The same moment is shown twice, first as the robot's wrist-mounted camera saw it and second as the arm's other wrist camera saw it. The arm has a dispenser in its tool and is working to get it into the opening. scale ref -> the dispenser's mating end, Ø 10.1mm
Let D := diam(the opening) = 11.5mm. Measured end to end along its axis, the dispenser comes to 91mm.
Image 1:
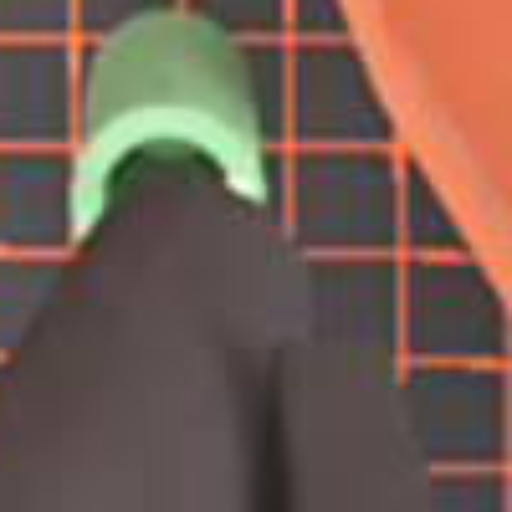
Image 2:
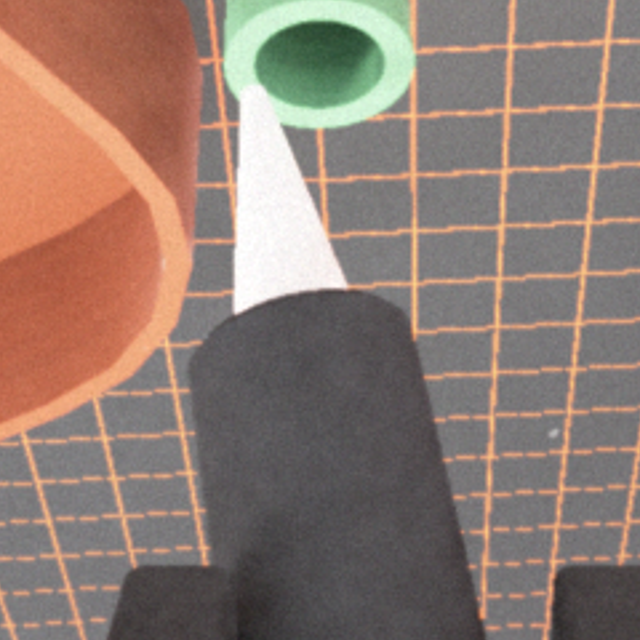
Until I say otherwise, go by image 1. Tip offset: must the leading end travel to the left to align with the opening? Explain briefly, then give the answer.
Leading end at [236, 191], opening at [167, 201]
Gap along the axis ≈ 1.3 mm
Pushed straight in, it lands at [235, 184]
Its miss has a component of 68.4 px to the right
Scale that way ≈ 11.63 px/mm
Offset = 68.4 / 11.63 = 5.9 mm
Answer: Yes

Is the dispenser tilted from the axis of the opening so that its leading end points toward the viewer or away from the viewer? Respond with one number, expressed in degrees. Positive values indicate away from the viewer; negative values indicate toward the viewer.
6

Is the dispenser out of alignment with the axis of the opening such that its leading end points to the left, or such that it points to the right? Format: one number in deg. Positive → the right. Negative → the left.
9

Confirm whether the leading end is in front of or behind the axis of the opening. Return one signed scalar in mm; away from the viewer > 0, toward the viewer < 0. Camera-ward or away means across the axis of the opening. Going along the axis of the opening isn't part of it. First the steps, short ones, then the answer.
Image 1: leading end at [236, 191], opening at [167, 201]
Image 2: leading end at [253, 92], opening at [319, 65]
Let g be the gap along the axis, d the offset away from image 1's camera, and s the offset to the right in image 1
s ≈ 5.9 mm
In image 1 it looks -1.0 mm out along the axis: 0.4 g + 0.92 d - 0.04 s = -1.0
In image 2 it looks 2.1 mm out along the axis: 0.74 g - 0.67 d + 0.03 s = 2.1
Solving: g = 1.3 mm, d = -1.4 mm
Answer: -1.4
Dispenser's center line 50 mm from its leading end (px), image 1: [121, 464]
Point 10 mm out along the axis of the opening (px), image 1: [166, 255]
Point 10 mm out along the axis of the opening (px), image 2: [321, 157]
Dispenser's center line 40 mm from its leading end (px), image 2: [339, 562]
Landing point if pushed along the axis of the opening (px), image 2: [253, 80]
